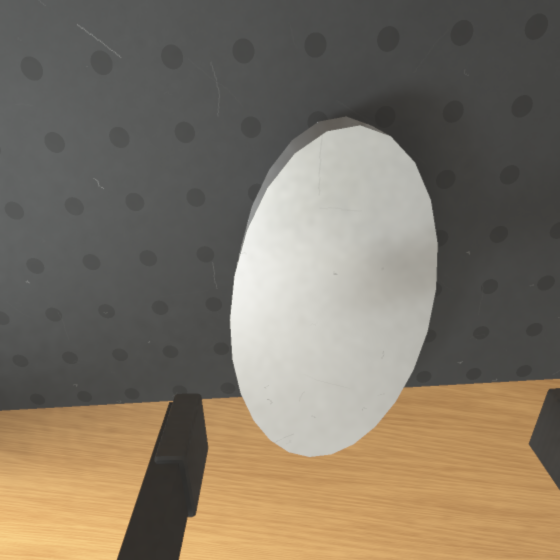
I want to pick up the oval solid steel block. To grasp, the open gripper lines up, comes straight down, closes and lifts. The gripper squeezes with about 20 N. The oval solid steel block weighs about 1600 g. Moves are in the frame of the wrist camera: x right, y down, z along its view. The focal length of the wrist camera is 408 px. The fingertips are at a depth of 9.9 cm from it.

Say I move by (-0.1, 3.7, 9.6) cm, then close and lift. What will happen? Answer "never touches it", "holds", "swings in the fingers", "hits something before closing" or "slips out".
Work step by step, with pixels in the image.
Open fingertips: (239, 429) and (407, 427)
Their height above the table: 1.1 cm
Way in: clear.
The fingers overlap it by 1.7 cm from their tips.
They meet a corner or a slope.
That's too steep for friction to hold.
Answer: slips out

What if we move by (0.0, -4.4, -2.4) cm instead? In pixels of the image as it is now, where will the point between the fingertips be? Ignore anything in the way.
(399, 222)

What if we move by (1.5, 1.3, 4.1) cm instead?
(386, 417)

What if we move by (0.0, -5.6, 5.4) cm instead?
(338, 219)

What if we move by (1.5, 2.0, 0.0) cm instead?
(431, 501)

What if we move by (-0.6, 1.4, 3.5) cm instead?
(327, 424)

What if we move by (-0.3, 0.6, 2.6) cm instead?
(341, 409)

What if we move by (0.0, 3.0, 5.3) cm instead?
(338, 450)

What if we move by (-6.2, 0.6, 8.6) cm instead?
(190, 367)
